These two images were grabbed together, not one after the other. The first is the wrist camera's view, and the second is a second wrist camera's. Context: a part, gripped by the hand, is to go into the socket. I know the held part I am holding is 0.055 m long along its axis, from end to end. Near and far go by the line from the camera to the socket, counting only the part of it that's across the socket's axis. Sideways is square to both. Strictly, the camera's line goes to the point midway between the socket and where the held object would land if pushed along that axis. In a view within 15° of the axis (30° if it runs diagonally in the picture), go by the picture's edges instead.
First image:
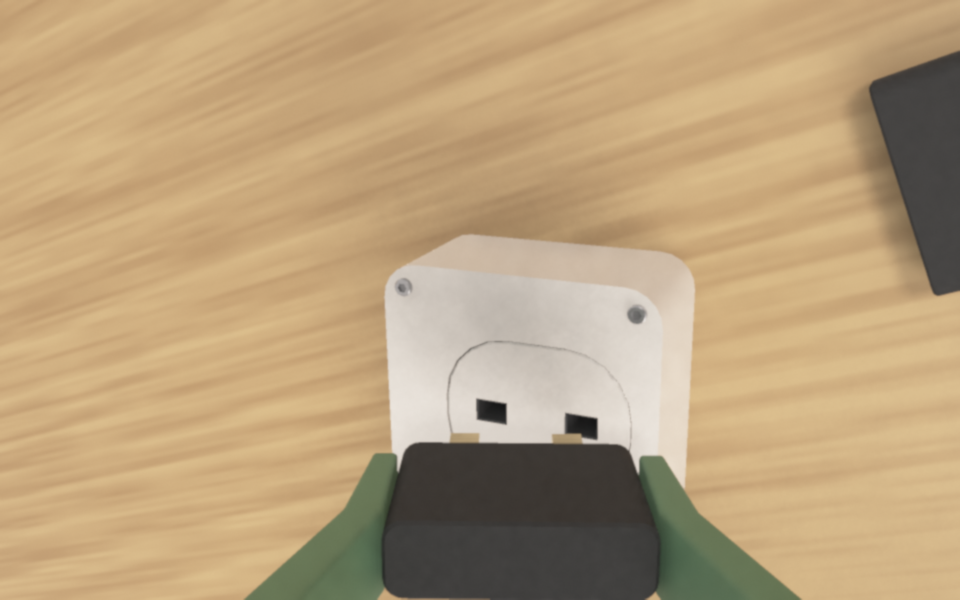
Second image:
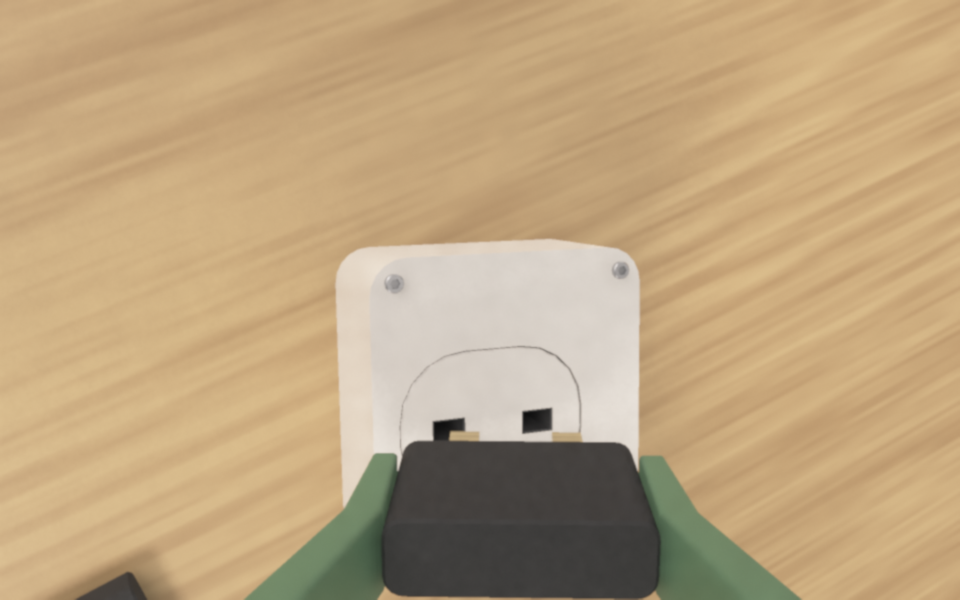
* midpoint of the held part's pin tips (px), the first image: (515, 441)
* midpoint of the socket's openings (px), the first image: (535, 418)
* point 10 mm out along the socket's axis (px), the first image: (519, 436)
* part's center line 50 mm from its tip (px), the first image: (519, 548)
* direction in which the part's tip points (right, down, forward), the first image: [0.02, -0.22, 0.97]
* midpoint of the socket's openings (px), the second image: (494, 425)
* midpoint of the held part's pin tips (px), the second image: (515, 439)
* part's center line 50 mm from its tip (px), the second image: (519, 546)
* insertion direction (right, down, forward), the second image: [-0.37, -0.12, 0.92]
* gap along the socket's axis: 13 mm
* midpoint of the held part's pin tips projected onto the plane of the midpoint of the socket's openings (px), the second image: (493, 425)
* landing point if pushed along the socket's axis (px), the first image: (535, 418)

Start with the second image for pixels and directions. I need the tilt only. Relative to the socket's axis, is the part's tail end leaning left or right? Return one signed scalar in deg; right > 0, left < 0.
-23

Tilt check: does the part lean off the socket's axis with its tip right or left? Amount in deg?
right, 23°

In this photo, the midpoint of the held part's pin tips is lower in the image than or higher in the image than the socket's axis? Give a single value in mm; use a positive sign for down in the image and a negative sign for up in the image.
0

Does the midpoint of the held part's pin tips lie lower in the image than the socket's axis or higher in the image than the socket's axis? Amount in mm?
0 mm

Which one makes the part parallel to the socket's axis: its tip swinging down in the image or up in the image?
down

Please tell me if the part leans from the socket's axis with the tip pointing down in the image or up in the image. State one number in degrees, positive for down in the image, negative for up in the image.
-5

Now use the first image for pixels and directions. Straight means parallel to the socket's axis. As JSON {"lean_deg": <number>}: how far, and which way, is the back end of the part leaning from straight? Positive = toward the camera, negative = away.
{"lean_deg": 18}

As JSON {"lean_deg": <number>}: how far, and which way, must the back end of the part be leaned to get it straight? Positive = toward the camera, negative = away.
{"lean_deg": -18}
